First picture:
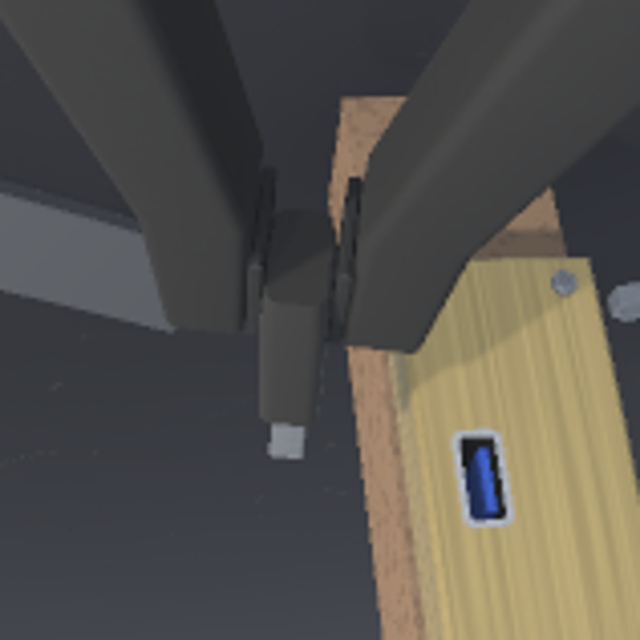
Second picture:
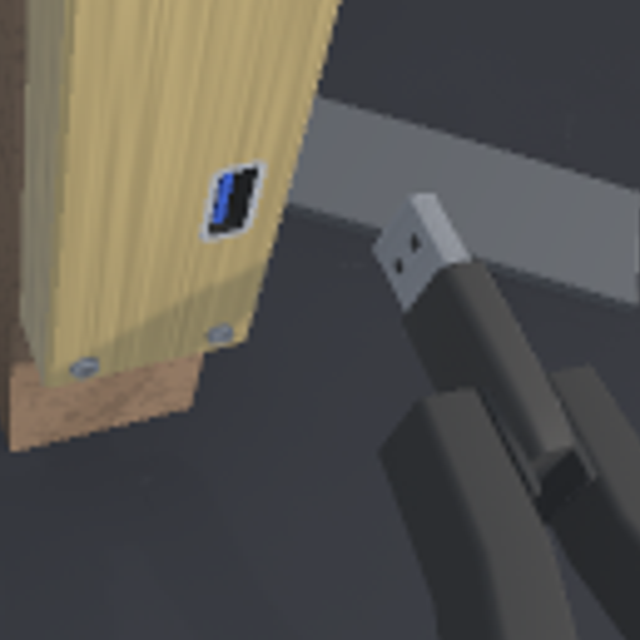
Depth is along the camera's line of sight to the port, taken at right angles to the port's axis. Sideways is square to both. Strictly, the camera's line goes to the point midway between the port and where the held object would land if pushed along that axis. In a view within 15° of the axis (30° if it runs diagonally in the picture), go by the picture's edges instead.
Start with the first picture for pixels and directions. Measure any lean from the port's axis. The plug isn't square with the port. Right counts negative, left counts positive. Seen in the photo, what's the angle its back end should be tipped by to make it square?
-2°

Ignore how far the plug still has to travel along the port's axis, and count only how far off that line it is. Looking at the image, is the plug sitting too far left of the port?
Yes

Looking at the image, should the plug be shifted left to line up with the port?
No

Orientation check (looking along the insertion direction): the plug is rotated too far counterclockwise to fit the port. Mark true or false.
False

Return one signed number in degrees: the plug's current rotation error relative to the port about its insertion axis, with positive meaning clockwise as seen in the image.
11
